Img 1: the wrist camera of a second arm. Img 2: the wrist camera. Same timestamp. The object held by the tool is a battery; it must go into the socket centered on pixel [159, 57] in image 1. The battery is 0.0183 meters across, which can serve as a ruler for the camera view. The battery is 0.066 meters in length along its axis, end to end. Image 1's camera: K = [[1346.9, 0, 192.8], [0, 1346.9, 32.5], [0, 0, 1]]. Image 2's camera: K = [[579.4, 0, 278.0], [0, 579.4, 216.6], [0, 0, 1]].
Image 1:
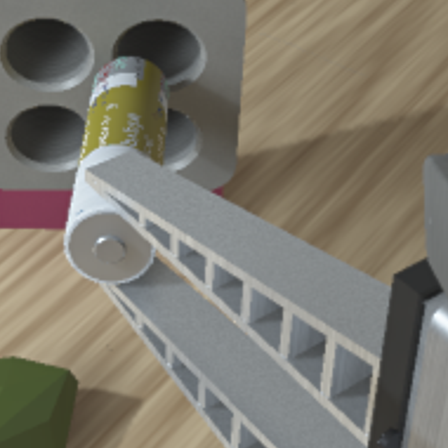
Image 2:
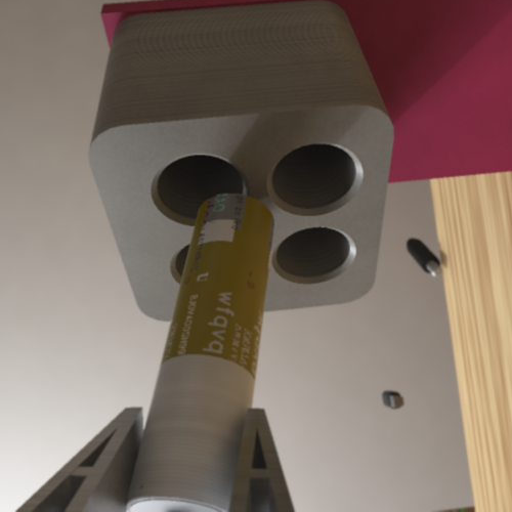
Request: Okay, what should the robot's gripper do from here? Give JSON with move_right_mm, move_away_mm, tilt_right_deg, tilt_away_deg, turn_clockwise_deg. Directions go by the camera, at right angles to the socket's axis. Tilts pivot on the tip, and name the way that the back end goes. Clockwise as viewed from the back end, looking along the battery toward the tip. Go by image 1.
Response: {"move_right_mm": 6.5, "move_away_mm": -7.6, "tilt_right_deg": 3, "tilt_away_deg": 11, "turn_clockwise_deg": 0}
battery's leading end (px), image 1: (131, 90)
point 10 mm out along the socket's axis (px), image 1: (158, 83)
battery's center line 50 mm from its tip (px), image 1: (115, 205)
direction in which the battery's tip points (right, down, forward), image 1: [0.02, -0.44, 0.90]
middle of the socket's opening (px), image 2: (200, 192)
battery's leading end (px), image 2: (236, 219)
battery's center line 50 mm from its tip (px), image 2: (198, 425)
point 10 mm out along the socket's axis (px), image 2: (201, 222)
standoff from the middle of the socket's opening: 3 mm
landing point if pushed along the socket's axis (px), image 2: (235, 209)
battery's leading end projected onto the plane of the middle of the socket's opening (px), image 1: (131, 81)
